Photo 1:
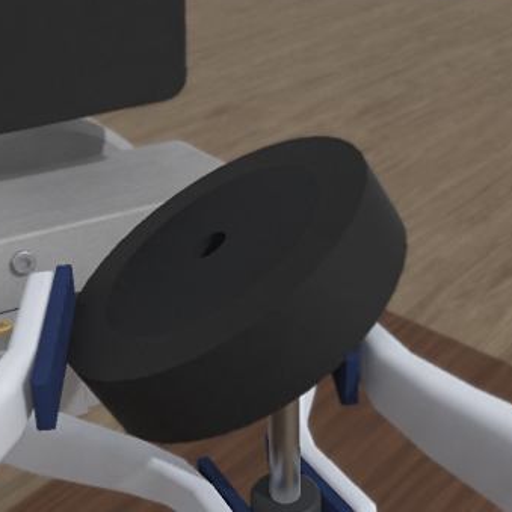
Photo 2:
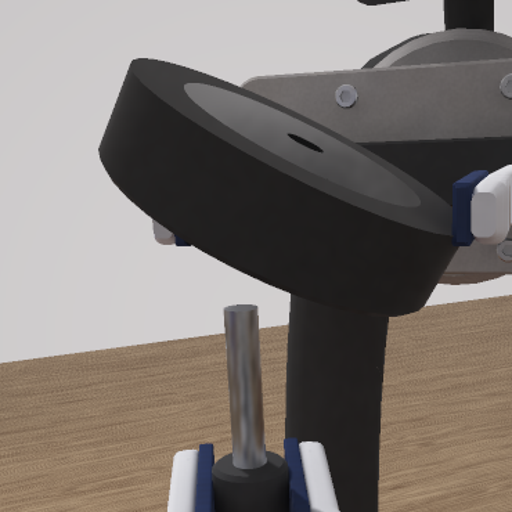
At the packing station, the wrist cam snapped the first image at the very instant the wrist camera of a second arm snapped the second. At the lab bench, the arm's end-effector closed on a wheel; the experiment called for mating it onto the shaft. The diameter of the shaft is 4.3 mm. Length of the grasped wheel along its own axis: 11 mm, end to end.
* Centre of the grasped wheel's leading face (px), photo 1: (254, 308)
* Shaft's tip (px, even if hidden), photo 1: (282, 368)
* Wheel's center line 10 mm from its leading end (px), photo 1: (211, 248)
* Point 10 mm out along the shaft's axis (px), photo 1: (281, 302)
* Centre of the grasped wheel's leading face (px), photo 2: (266, 223)
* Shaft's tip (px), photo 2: (240, 307)
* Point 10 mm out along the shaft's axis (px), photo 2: (235, 226)
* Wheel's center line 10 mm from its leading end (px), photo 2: (303, 147)
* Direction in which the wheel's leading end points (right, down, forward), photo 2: [-0.43, 0.83, 0.37]
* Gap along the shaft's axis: 10.2 mm
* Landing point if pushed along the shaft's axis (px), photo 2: (270, 306)
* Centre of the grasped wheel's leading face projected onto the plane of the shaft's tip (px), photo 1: (257, 376)
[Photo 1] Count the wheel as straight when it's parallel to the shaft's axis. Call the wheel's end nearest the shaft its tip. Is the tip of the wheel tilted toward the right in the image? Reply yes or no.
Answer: yes
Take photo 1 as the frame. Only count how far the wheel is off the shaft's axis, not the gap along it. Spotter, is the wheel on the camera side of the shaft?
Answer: Yes
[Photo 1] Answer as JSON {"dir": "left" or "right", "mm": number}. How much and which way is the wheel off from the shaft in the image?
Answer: {"dir": "left", "mm": 3.4}
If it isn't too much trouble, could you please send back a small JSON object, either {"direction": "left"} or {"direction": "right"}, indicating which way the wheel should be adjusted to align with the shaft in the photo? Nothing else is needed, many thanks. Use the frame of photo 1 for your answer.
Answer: {"direction": "right"}
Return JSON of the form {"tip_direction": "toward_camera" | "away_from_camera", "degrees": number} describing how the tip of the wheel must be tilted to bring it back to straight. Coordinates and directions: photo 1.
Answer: {"tip_direction": "toward_camera", "degrees": 3}
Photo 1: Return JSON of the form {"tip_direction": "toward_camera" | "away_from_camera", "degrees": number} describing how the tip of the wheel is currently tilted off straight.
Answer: {"tip_direction": "away_from_camera", "degrees": 3}
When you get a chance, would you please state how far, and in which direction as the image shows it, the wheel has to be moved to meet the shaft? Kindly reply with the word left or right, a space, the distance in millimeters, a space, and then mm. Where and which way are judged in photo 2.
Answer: left 3.7 mm
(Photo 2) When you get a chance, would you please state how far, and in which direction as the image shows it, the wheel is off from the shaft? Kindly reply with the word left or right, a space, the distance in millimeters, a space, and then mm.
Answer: right 3.7 mm
